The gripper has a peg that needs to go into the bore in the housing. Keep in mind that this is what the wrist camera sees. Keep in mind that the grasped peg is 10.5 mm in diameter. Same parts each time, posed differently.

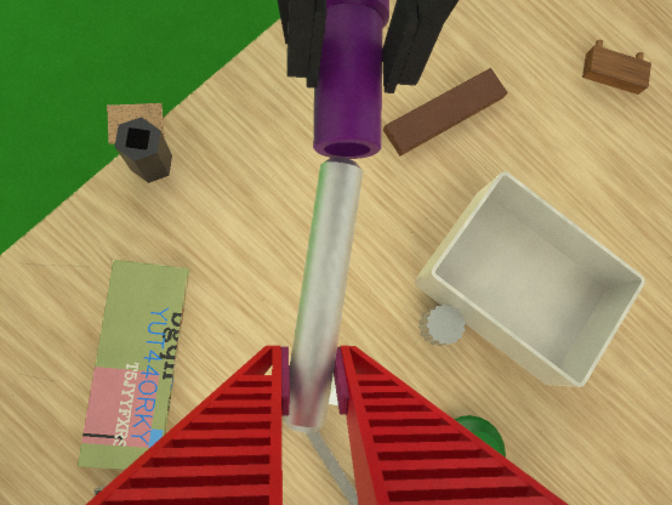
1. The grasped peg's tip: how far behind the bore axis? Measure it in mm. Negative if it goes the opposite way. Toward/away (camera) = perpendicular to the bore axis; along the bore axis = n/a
4.7
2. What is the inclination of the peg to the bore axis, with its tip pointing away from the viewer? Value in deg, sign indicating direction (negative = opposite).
0.7
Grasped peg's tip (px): x=342, y=162

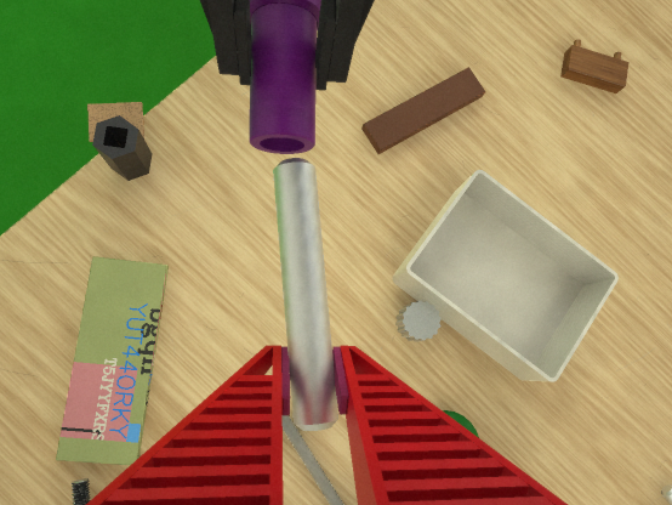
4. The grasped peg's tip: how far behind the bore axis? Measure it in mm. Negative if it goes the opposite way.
3.4
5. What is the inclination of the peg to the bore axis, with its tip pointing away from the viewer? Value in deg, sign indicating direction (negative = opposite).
5.2
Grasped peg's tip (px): x=293, y=163
